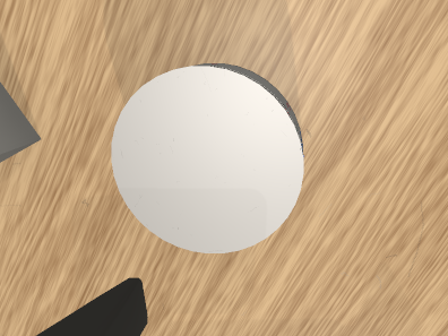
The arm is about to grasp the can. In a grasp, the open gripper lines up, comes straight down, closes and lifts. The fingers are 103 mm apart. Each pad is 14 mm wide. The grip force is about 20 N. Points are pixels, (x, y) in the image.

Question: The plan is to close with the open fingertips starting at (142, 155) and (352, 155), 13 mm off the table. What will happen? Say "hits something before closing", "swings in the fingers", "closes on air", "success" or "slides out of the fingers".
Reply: hits something before closing
